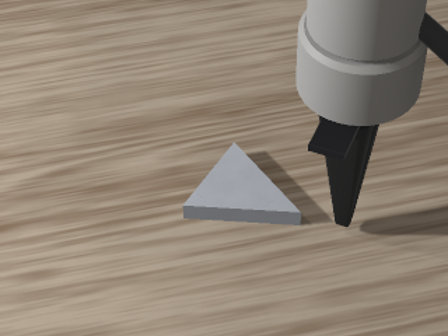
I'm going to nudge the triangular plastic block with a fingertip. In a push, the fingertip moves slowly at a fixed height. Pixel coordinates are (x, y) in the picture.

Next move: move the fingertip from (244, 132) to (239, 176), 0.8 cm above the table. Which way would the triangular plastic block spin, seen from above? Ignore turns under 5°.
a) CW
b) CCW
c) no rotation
b
